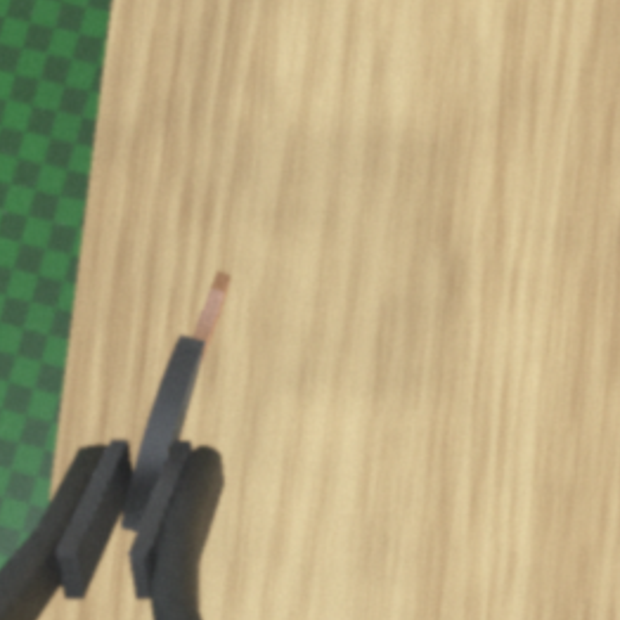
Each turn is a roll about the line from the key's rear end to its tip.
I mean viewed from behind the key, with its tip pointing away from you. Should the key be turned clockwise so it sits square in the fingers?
No

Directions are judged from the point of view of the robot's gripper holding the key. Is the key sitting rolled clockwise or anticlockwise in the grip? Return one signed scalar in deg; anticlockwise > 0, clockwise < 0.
-19

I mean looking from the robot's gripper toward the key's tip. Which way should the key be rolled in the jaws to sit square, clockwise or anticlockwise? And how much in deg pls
Anticlockwise, 19 deg

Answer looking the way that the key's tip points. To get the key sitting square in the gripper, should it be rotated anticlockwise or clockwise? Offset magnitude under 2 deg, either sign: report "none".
Anticlockwise
